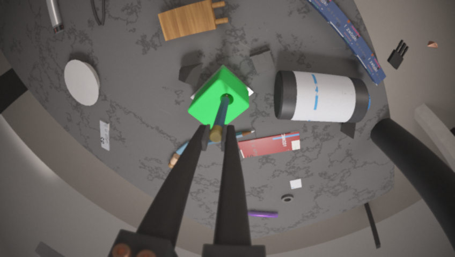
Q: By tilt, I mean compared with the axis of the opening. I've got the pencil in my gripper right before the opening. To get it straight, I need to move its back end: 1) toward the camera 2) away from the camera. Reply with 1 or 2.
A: 2
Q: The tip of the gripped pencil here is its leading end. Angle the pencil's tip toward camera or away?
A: toward
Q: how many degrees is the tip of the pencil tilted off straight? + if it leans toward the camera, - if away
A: -13°
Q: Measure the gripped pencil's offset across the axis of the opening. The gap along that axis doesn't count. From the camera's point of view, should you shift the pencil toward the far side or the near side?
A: The far side
